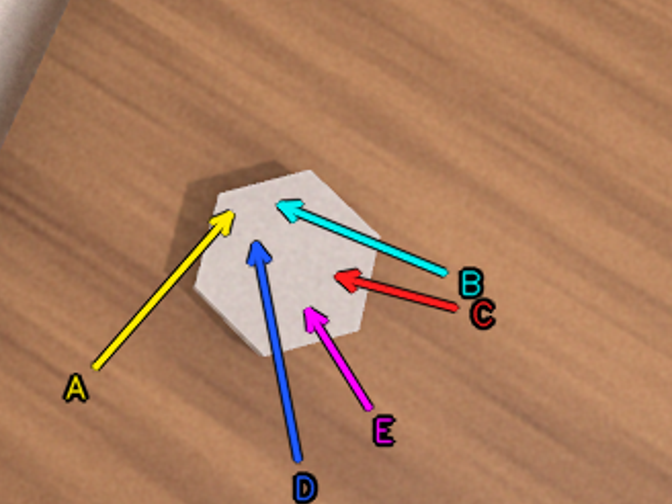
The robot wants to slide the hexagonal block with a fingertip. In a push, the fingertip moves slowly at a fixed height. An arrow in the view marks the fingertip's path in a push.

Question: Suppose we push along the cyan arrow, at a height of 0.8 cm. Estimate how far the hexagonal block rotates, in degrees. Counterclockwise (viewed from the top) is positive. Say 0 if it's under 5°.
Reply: 44
